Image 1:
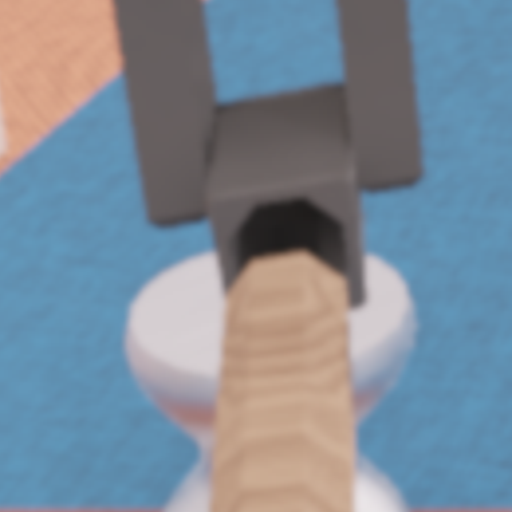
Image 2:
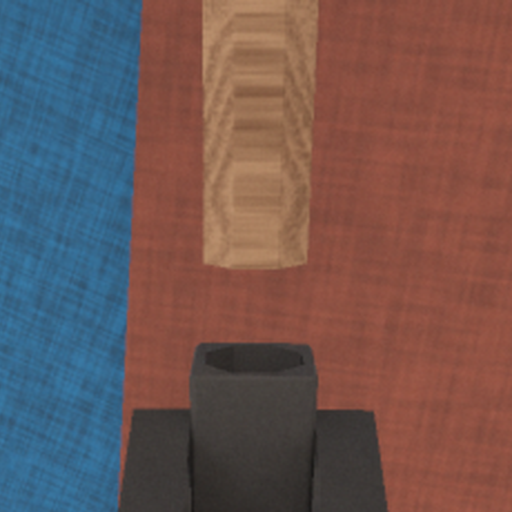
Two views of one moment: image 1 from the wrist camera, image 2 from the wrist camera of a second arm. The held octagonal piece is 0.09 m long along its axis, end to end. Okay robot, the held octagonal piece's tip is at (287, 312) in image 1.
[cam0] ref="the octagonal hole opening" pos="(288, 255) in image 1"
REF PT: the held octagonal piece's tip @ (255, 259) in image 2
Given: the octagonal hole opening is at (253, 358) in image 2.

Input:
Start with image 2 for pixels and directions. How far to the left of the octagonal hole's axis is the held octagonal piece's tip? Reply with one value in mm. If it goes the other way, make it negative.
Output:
0
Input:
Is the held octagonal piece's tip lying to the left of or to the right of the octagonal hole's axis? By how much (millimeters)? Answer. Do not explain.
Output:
0 mm
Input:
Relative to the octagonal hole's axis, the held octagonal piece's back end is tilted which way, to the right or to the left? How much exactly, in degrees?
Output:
0°
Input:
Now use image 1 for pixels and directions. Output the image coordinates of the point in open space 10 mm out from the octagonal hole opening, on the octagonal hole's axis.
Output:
(287, 301)
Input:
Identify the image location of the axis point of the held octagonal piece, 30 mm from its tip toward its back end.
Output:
(284, 480)
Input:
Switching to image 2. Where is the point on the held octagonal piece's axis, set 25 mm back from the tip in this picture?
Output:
(259, 22)
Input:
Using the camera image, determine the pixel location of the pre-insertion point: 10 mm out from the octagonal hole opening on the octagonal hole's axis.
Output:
(255, 277)
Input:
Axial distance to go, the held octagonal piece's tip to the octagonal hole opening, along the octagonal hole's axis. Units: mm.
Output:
12 mm
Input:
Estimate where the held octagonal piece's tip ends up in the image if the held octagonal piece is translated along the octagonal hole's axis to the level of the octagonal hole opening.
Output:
(253, 358)
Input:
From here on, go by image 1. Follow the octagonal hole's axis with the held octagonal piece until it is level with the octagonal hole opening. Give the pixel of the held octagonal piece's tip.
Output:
(288, 255)
